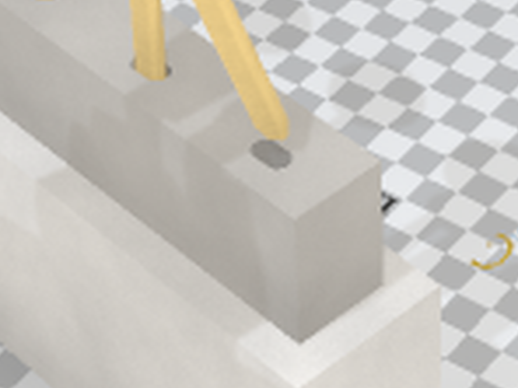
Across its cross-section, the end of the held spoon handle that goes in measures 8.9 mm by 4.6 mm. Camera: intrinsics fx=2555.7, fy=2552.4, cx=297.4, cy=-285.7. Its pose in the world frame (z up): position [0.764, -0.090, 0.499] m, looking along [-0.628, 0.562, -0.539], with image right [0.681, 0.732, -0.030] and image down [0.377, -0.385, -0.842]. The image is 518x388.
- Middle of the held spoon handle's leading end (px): (277, 135)
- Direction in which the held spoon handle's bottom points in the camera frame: [0.35, 0.80, 0.49]
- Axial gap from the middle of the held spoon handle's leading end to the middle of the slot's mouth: 4.6 mm
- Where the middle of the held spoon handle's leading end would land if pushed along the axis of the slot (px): (278, 151)
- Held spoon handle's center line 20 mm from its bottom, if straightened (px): (274, 66)
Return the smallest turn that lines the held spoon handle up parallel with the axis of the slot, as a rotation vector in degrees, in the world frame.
[-13, 14, 0]
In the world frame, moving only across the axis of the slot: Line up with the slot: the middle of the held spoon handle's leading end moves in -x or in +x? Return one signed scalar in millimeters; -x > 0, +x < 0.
+0.4
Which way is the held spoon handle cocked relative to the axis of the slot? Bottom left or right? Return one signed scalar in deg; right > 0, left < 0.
+18
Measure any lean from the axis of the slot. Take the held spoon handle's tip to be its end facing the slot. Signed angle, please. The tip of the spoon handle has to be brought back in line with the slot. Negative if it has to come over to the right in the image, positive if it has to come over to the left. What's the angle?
18°
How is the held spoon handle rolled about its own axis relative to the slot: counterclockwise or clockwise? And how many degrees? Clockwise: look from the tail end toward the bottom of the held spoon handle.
Hard to tell from this view: somewhere between 7 degrees counterclockwise and 37 degrees counterclockwise. A closer look or another angle would help.
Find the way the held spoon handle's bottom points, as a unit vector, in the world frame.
[0.23, 0.22, -0.95]
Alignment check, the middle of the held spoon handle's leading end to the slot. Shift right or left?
Left
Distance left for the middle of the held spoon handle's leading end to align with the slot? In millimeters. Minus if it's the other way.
+1.6
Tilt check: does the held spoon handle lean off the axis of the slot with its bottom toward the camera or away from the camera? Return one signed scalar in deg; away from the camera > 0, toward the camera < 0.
-2
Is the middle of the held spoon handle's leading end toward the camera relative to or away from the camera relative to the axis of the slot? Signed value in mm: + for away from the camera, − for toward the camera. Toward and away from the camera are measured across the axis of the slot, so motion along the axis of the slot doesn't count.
+0.8
